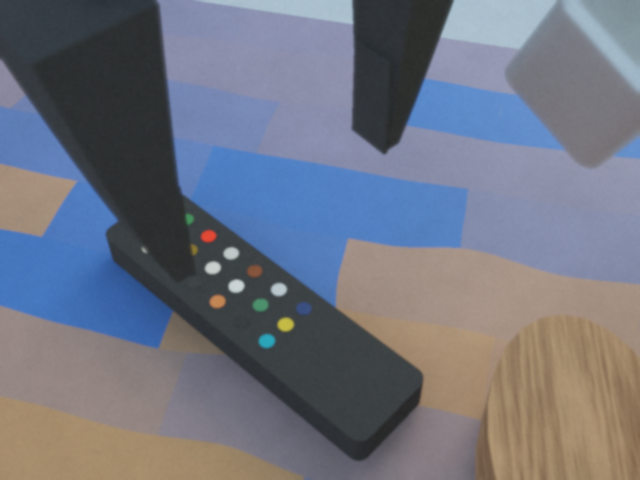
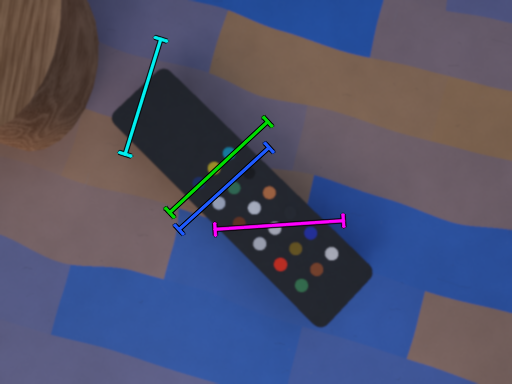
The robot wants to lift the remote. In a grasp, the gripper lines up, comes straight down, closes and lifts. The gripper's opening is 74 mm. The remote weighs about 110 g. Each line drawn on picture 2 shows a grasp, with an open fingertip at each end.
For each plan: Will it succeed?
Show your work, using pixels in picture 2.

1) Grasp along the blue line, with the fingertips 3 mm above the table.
Open fingertips: (178, 229) and (269, 147)
Way in: clear.
The fingers overlap it by 15 mm from their tips.
Width at the pads: 45 mm
Once gripped, the pads press on it head-on.
Weight: about 110 g
Center of mass: (240, 194), 9 mm horizontally from the middle of where it's gripped
The pads can hold that.
Answer: Yes
